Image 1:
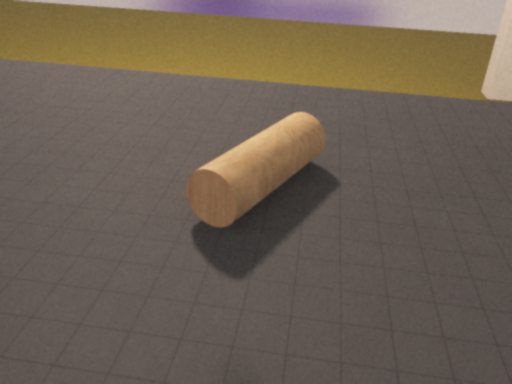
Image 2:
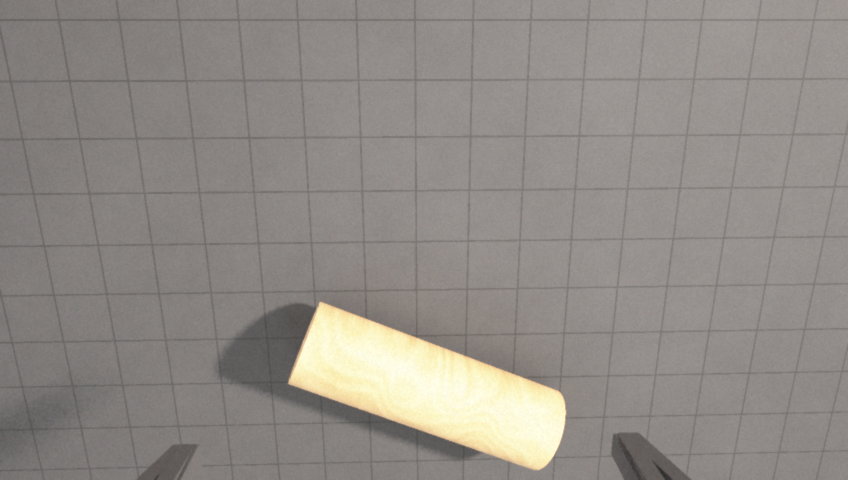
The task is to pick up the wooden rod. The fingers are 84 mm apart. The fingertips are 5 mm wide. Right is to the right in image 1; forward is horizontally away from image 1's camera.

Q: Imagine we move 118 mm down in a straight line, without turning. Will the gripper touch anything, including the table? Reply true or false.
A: false
